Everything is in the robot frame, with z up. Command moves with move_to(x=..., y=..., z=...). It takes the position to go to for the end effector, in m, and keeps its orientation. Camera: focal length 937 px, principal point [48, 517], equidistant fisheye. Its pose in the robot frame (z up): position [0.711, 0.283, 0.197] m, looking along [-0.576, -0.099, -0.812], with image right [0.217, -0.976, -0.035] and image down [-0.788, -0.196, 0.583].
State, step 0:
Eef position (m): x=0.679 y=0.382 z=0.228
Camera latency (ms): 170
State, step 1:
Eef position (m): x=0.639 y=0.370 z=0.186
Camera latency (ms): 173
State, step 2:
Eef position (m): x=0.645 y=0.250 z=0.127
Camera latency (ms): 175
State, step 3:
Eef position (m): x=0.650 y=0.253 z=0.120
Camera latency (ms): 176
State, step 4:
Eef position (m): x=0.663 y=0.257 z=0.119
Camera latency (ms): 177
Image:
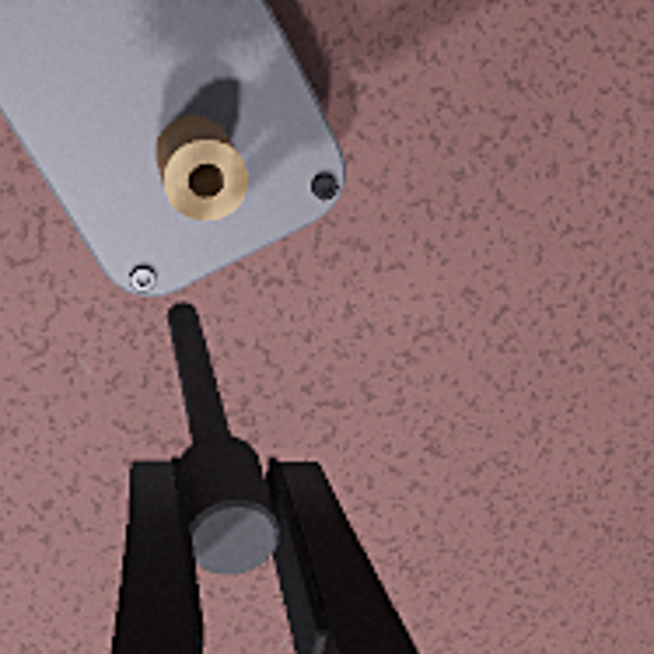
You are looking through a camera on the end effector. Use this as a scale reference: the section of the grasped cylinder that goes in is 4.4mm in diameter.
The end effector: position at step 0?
x=0.679 y=0.382 z=0.228
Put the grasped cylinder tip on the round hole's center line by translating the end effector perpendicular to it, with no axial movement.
move_to(x=0.680, y=0.258, z=0.119)
